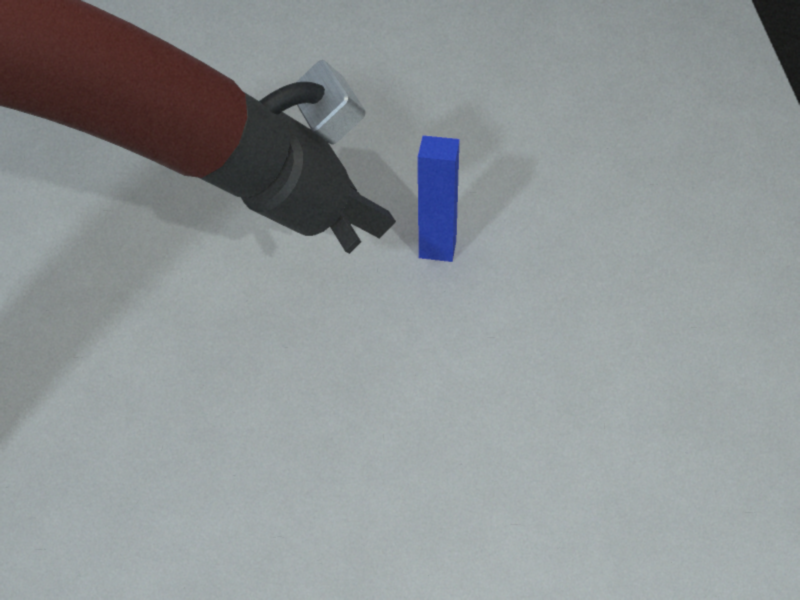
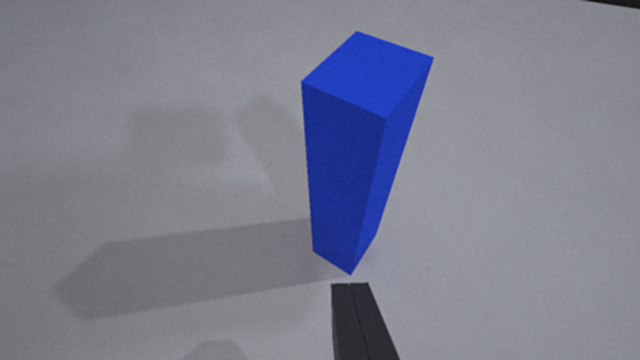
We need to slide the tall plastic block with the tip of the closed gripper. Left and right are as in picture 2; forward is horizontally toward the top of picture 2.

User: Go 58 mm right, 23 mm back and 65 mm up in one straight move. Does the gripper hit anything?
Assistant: No
